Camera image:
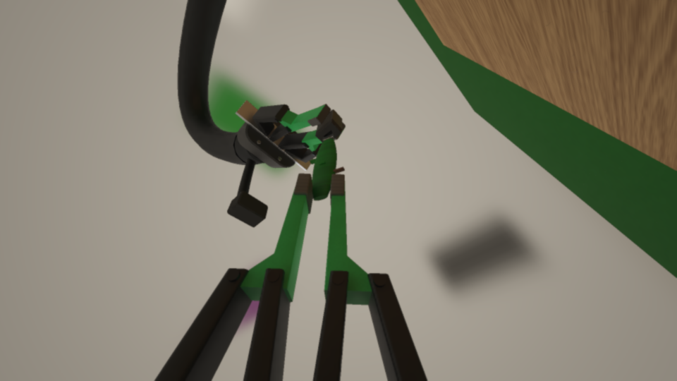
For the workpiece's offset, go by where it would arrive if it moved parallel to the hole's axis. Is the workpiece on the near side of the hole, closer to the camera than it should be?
Yes
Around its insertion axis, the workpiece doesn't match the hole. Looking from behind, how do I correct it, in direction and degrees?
Counter-clockwise by 17.3°
